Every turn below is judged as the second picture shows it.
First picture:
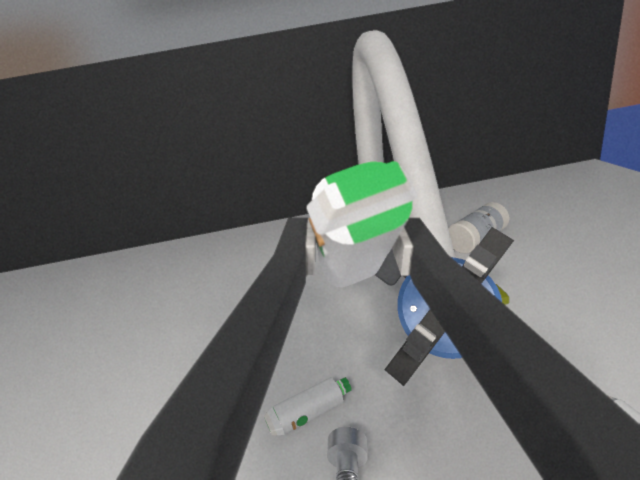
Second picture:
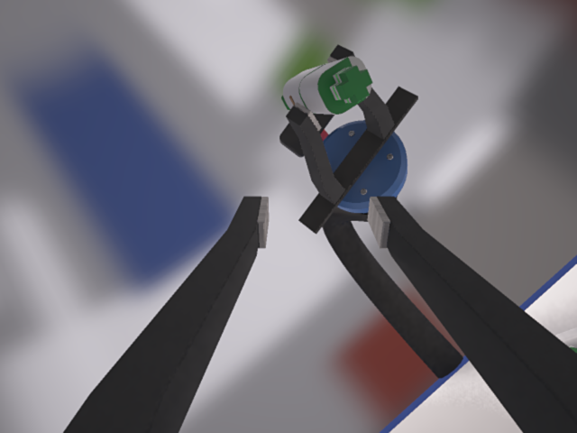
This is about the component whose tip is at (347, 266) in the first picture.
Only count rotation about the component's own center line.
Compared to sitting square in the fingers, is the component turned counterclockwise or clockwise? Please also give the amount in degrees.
22° clockwise
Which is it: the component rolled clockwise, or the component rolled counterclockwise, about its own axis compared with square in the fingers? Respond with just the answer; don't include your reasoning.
Clockwise
